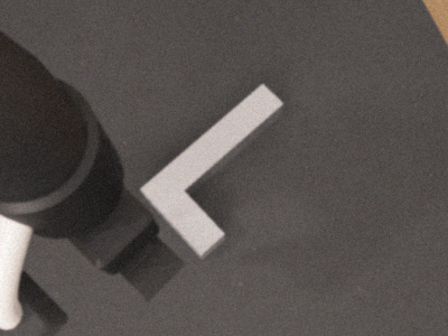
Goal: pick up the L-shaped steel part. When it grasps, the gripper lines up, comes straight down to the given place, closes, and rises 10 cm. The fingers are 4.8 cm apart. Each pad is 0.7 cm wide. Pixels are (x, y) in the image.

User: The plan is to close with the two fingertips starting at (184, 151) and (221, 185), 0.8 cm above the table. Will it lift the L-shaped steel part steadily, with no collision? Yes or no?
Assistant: Yes
